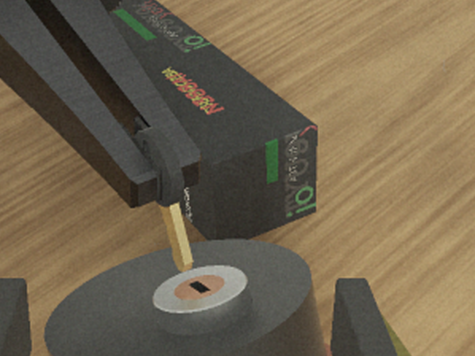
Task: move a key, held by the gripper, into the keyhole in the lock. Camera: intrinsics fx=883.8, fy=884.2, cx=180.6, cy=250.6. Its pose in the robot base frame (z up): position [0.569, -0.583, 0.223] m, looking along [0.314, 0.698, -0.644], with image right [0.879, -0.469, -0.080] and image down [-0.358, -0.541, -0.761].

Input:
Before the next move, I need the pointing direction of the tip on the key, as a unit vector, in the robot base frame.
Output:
[0.00, -0.33, -0.94]
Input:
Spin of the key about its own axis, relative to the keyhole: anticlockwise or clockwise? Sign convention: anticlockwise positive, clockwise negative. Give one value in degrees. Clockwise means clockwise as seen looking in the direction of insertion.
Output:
+2
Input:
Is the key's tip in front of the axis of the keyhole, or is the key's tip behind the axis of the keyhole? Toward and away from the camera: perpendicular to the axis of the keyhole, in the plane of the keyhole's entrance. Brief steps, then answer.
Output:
Tip at (184, 269), keyhole at (199, 287)
Gap along the axis ≈ 3.4 mm
Pushed straight in, it lands at (187, 280)
Its miss has a component of 9.5 px away from the viewer
Scale that way ≈ 1.53 px/mm
Offset = 9.5 / 1.53 = 6.2 mm
Answer: Behind
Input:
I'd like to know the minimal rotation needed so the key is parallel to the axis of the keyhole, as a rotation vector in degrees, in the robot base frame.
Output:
[0, 0, 0]
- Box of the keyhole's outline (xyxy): [187, 280, 211, 294]
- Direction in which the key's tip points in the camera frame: [0.23, 0.90, 0.37]
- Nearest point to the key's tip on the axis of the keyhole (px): (196, 275)
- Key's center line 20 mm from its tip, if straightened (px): (167, 202)
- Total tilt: 0°
